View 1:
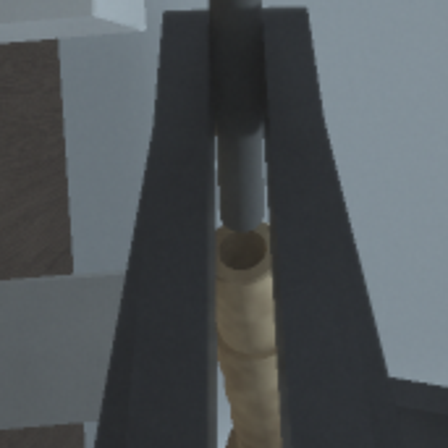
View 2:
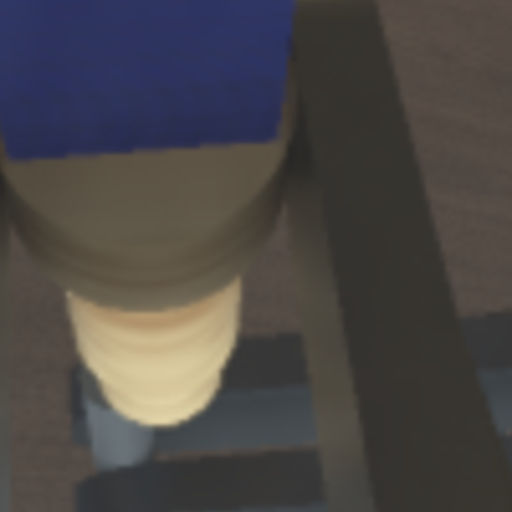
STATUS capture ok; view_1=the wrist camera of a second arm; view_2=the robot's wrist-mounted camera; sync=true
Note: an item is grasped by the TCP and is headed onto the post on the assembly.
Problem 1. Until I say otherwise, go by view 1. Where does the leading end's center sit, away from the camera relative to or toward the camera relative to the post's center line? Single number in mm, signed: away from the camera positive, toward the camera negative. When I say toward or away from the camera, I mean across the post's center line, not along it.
-3
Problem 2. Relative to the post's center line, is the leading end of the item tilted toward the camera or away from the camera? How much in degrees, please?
0°
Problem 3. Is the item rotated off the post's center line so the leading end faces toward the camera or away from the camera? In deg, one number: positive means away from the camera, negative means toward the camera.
0
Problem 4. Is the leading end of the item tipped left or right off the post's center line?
Left
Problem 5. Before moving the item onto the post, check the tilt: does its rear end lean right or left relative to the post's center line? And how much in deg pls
5° right
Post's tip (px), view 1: (242, 214)
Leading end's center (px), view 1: (242, 249)
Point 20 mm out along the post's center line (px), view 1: (245, 317)
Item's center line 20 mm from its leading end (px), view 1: (260, 349)
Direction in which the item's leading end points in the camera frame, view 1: [-0.09, -0.77, -0.63]
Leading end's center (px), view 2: (159, 362)
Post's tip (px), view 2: (114, 375)
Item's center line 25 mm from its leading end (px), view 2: (152, 272)
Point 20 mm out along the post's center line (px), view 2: (102, 281)
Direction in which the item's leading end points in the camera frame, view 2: [-0.03, 0.40, 0.92]
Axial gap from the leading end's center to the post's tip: 2 mm
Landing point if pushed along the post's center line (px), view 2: (159, 371)
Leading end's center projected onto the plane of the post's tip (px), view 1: (242, 237)
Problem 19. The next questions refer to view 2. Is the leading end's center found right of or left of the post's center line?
Right
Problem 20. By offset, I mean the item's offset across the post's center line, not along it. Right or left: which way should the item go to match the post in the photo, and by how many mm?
Left, 3 mm
